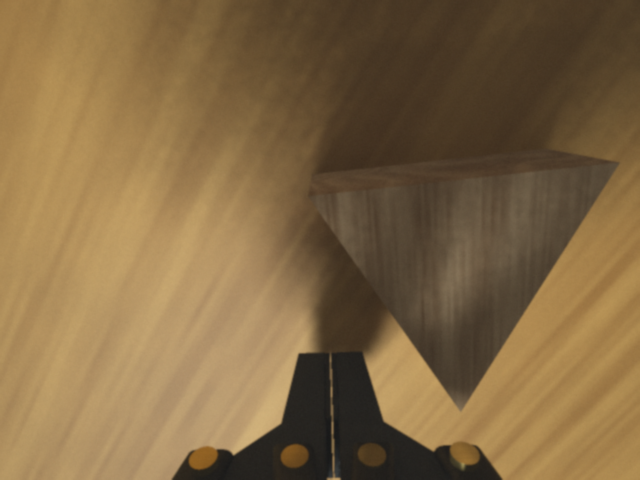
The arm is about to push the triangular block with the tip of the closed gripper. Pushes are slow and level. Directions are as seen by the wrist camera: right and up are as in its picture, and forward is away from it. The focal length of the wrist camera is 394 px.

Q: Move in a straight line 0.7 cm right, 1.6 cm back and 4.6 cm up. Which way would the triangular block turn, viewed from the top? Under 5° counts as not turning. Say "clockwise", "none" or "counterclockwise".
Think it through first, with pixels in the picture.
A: The push goes from (331, 378) to (366, 189).
In the picture, it goes mostly up.
The center of mass is at (443, 247). Projected to the push's height, it's at (439, 243).
The push's line passes left of the center of mass.
Pushing up, left of the center of mass, turns it clockwise.
Answer: clockwise
